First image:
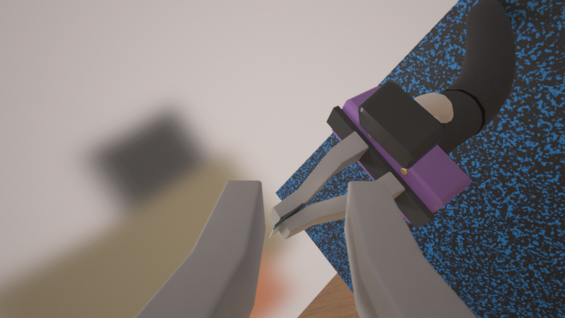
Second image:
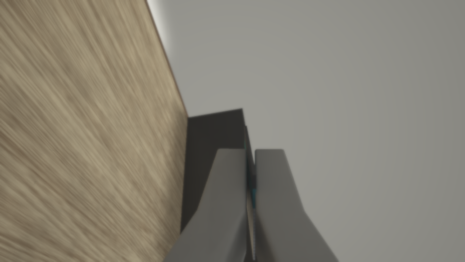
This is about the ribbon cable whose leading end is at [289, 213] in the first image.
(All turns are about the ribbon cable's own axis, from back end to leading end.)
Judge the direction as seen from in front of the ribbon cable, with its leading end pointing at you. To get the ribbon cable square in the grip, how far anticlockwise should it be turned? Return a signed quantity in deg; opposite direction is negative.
-6
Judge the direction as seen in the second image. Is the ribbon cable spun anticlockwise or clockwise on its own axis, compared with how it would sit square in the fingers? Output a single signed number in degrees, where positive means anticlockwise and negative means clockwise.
6
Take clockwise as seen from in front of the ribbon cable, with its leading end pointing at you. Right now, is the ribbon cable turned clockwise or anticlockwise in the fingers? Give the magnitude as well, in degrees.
6° anticlockwise
